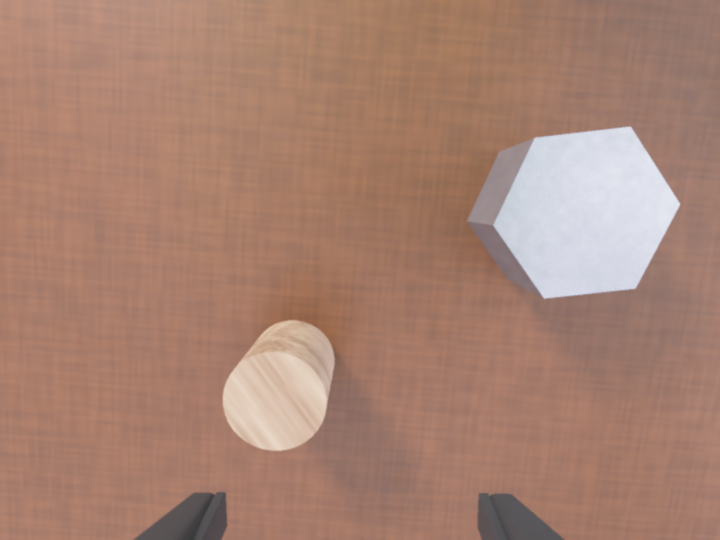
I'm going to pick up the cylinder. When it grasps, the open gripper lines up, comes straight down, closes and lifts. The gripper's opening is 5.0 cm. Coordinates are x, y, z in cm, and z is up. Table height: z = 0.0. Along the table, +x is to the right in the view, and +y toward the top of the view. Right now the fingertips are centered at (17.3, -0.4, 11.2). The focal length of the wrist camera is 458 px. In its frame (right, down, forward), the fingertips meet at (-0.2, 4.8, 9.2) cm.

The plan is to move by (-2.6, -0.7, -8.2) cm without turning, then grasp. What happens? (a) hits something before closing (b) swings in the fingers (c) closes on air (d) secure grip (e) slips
d

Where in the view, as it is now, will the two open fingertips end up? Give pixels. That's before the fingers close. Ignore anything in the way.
(222, 381) and (353, 382)

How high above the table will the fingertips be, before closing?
3.0 cm

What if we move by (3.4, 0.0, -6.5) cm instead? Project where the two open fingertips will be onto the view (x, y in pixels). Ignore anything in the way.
(382, 383) and (529, 383)

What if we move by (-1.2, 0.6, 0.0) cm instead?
(167, 479) and (419, 480)

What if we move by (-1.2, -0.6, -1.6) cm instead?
(197, 486) and (407, 487)

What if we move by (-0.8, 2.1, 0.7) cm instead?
(167, 425) and (447, 426)

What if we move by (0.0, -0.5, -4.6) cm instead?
(272, 424) and (439, 425)

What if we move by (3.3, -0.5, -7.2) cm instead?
(378, 388) and (518, 388)
